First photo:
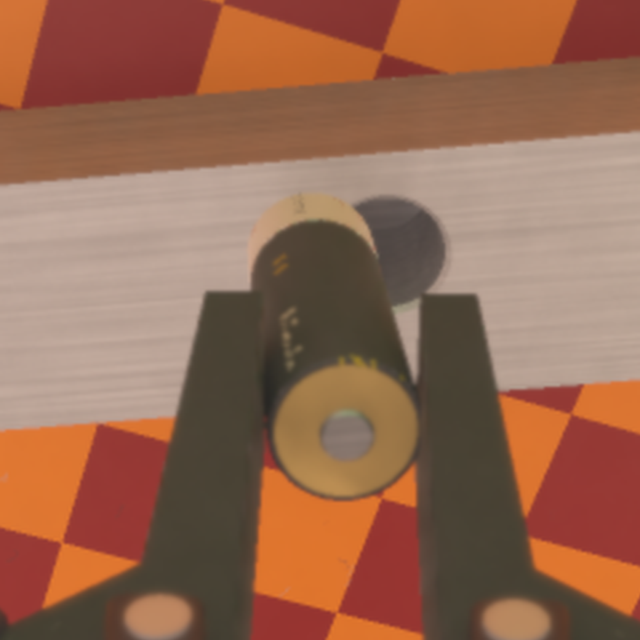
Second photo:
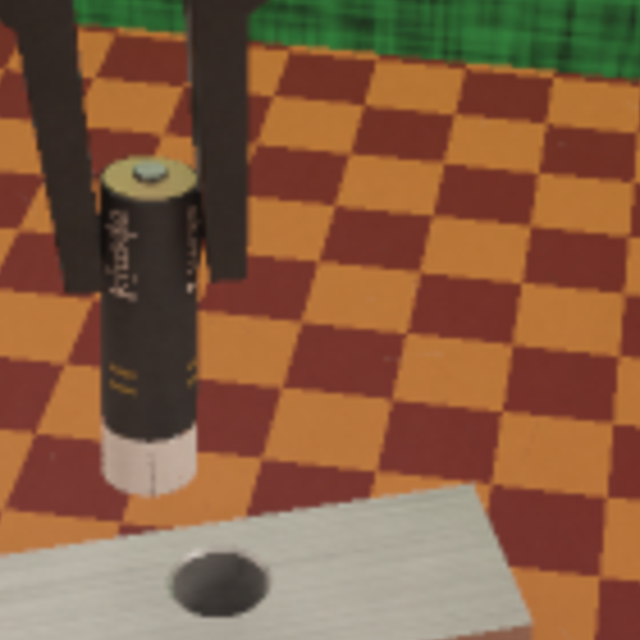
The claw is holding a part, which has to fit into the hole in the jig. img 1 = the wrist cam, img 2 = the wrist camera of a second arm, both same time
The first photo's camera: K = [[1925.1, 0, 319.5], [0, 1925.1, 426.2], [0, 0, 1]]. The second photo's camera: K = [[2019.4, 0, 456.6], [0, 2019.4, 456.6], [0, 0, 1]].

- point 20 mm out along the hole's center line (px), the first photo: (392, 329)
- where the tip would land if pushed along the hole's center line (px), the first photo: (309, 193)
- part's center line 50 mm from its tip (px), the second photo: (150, 177)
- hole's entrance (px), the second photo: (219, 581)
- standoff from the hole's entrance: 17.0 mm
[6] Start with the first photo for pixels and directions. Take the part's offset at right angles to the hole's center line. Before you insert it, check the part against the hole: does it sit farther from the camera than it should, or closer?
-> Closer
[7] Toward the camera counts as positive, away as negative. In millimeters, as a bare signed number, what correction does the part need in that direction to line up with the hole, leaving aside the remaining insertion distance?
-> -8.9
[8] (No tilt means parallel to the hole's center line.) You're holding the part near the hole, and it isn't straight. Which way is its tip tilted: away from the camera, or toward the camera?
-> away
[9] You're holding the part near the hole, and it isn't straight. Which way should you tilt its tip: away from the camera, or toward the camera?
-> toward
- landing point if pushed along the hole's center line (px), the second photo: (154, 550)
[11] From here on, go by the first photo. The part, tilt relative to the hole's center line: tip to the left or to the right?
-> left
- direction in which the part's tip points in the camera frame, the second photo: [-0.09, 0.82, 0.56]
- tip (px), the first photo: (309, 252)
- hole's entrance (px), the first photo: (385, 256)
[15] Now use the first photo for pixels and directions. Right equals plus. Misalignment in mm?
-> -8.9 mm
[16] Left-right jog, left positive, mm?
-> -8.9 mm
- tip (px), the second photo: (149, 470)
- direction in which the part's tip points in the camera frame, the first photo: [-0.07, -0.41, 0.91]
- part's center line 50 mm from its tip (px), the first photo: (346, 431)
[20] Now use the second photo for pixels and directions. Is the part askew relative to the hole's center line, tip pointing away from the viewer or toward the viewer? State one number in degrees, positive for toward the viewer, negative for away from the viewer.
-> 6
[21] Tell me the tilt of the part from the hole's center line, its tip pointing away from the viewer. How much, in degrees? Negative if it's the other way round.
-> -6
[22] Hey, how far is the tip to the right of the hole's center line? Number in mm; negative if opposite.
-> -9.9
